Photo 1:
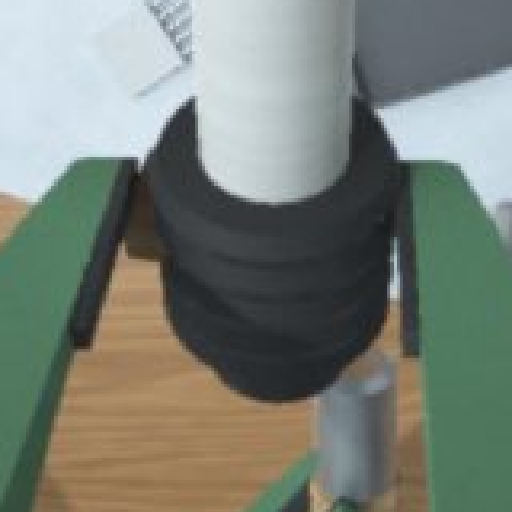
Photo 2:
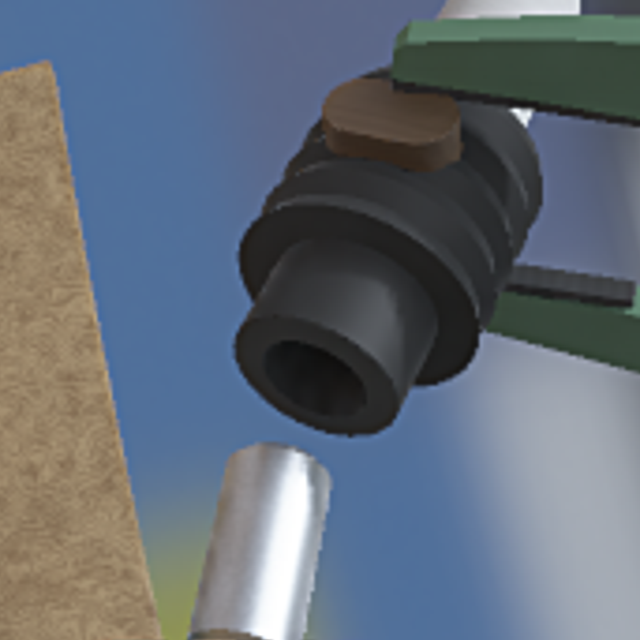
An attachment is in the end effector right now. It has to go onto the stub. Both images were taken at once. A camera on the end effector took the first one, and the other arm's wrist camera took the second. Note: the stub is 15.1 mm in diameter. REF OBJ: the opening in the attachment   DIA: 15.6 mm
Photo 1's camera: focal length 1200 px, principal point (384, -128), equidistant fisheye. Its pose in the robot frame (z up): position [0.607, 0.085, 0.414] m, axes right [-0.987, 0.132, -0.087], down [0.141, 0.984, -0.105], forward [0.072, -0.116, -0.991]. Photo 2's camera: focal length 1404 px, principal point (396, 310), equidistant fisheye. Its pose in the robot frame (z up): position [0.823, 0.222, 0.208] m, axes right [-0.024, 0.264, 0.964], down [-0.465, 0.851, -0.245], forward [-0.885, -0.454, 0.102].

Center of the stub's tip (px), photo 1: (355, 360)
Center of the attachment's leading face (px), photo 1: (278, 347)
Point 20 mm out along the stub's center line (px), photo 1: (354, 271)
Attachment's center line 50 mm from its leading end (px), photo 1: (274, 140)
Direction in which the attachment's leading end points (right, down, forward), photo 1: [-0.05, 0.86, 0.51]
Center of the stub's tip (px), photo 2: (281, 463)
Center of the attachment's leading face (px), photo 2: (313, 380)
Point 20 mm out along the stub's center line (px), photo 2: (305, 349)
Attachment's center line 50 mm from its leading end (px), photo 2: (440, 143)
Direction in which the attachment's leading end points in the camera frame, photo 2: [-0.36, 0.72, -0.60]
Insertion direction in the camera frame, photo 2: [-0.13, 0.79, -0.59]
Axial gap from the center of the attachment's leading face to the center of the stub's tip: 6.1 mm
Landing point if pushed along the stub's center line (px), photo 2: (306, 417)
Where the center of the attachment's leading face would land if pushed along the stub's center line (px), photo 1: (279, 373)
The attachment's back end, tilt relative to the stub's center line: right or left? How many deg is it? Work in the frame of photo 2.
Right, 14°
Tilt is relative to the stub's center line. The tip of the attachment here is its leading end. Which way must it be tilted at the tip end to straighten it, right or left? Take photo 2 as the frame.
right
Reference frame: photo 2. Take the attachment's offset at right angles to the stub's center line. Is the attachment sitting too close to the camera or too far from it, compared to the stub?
Too close
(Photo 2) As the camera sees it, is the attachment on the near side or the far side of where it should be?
the near side
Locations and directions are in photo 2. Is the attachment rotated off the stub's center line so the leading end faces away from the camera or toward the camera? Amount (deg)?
0°
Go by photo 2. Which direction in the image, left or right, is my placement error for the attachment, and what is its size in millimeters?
Right, 2.1 mm
